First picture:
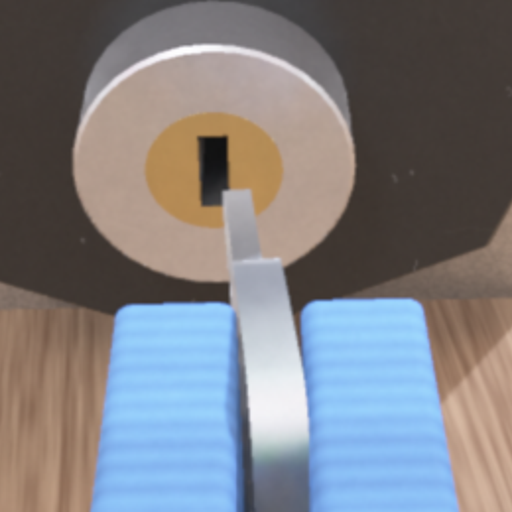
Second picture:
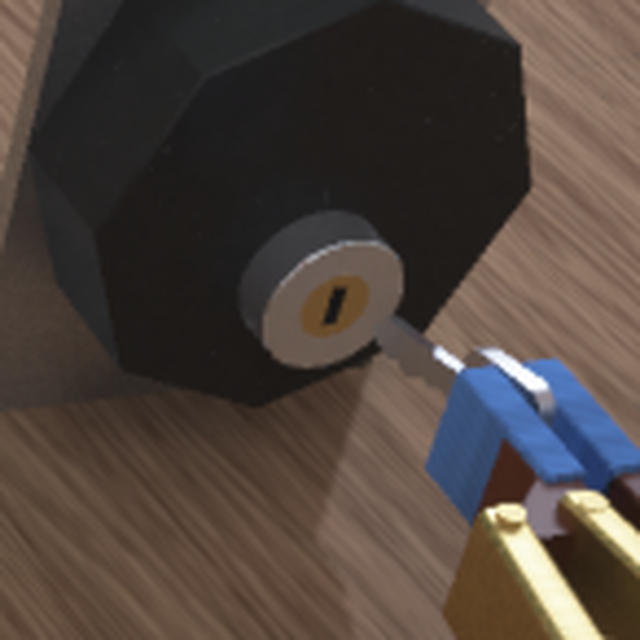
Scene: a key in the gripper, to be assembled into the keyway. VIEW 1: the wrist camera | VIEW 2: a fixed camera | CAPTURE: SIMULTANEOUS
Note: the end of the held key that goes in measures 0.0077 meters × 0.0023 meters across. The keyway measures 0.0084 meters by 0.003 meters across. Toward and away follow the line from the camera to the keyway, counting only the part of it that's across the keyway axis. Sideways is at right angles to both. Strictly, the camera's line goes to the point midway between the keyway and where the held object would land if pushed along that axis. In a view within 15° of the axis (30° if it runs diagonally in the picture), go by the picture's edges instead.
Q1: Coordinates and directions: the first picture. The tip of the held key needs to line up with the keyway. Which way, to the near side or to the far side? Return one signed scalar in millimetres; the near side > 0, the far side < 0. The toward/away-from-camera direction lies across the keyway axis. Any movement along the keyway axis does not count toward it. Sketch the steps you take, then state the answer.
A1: The first picture: tip at (236, 214), keyway at (214, 171)
The second picture: tip at (378, 329), keyway at (334, 306)
Let g be the gap along the axis, d the offset away from the first picture's camera, and s the offset to the right in the first picture
s ≈ 2.2 mm
In the first picture it looks 3.8 mm out along the axis: 0.55 g + 0.83 d - 0.01 s = 3.8
In the second picture it looks 3.3 mm across the axis (right is positive): -0.73 d + 0.68 s = 3.3
Solving: g = 10.7 mm, d = -2.5 mm
=> -2.5
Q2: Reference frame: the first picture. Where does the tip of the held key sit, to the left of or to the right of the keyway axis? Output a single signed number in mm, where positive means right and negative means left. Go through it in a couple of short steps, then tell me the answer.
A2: Tip at (236, 214), keyway at (214, 171)
Gap along the axis ≈ 10.5 mm
Pushed straight in, it lands at (237, 151)
Its miss has a component of 22.6 px right
Scale that way ≈ 10.15 px/mm
Offset = 22.6 / 10.15 = 2.2 mm
=> 2.2
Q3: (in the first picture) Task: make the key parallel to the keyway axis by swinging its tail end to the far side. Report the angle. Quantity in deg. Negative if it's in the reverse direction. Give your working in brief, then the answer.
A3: If it were straight, the key would be seen about 35° from end-on
It's seen about 26° from end-on
Its tail end leans 35 - 26 = 9° to the near side, so its tip points to the far side
=> 9
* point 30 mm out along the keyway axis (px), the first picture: (206, 382)
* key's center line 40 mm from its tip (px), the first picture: (275, 494)
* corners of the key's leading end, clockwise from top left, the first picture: (223, 203), (248, 202), (249, 225), (224, 226)
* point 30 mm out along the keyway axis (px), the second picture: (417, 407)
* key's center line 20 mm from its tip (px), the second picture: (446, 380)
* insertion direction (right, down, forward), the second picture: [-0.31, -0.63, 0.72]
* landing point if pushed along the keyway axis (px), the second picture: (349, 294)
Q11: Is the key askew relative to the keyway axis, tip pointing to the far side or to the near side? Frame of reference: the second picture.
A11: far side
